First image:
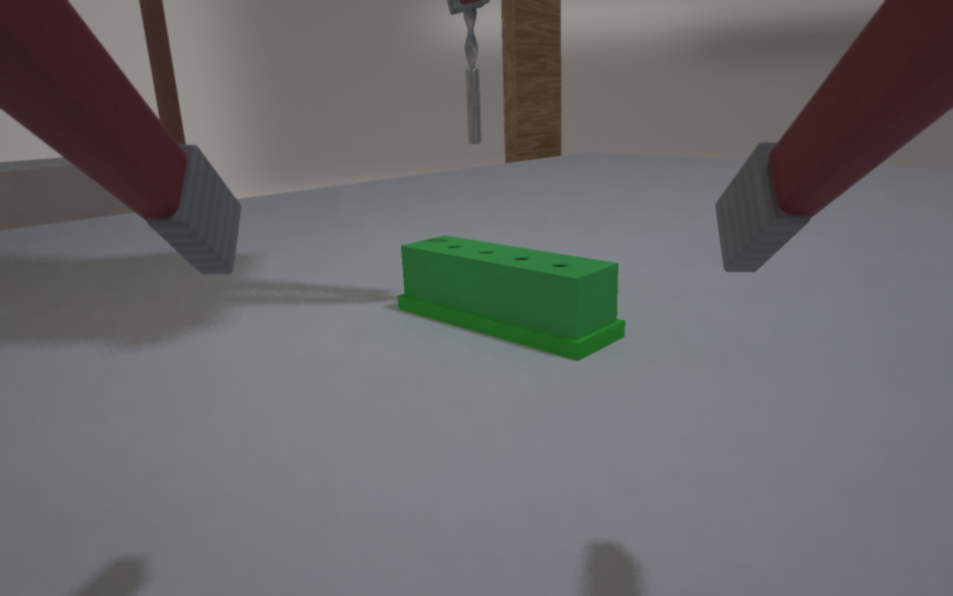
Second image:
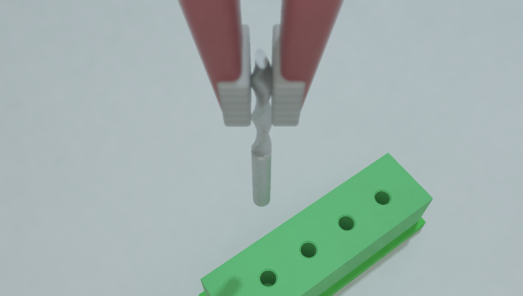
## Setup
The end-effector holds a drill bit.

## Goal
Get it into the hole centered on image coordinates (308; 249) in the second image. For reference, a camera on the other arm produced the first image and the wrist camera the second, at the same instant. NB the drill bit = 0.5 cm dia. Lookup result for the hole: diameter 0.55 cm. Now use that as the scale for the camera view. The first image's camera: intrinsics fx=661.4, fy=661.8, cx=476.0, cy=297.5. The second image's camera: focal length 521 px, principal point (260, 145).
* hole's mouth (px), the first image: (485, 251)
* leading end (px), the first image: (475, 143)
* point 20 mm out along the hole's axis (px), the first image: (483, 198)
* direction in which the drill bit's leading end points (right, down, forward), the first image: [0.04, 0.96, 0.29]
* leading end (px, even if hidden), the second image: (261, 199)
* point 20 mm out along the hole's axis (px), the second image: (313, 227)
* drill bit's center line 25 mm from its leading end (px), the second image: (261, 154)
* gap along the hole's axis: 3.87 cm
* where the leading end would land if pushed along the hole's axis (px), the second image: (261, 247)
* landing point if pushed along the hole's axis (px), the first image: (478, 243)
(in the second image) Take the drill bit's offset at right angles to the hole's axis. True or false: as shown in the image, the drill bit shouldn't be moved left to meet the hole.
True
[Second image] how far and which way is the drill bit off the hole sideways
16.2 mm left
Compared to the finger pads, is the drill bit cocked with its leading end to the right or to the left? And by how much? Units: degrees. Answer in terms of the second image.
0°
